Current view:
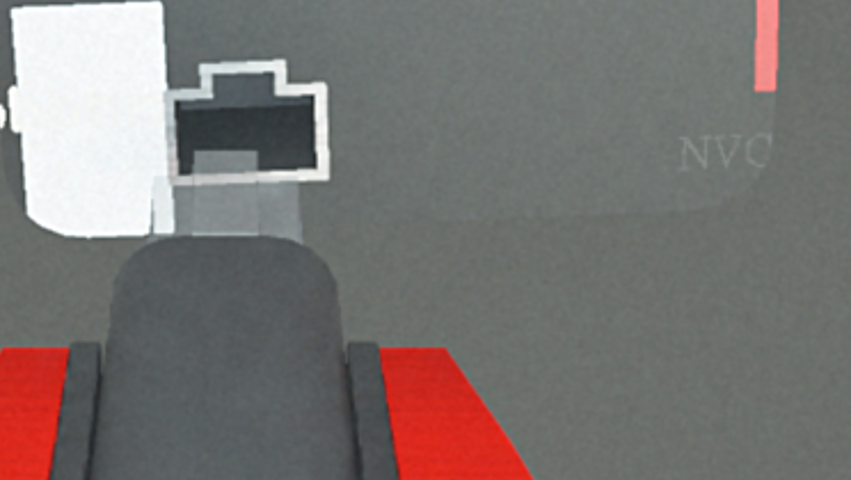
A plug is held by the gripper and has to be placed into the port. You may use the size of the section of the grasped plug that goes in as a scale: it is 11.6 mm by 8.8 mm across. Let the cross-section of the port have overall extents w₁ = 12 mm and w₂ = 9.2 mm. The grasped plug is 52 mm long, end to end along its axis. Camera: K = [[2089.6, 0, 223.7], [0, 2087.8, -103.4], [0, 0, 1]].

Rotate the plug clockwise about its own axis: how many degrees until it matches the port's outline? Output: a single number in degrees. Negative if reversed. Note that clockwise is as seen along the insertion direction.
-3

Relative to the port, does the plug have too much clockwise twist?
Yes.
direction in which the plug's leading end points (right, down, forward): [0.00, -0.30, 0.95]
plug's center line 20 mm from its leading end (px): (224, 335)
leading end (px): (225, 211)

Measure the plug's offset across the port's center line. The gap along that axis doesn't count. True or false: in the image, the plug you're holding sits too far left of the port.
True

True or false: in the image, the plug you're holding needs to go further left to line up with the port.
False
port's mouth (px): (246, 134)

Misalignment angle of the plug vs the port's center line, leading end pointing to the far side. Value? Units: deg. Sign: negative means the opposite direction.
-1

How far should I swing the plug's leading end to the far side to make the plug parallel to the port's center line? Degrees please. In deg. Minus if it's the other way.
1
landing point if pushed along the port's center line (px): (225, 165)
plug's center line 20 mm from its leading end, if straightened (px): (225, 329)
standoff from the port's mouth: 9.4 mm

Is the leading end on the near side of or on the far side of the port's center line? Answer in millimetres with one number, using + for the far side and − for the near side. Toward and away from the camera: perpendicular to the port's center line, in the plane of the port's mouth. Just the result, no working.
2.8

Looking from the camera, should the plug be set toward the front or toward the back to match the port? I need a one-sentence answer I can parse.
It should be set toward the front.

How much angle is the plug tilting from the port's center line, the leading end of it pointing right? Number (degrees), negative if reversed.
0
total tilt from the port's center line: 1 deg
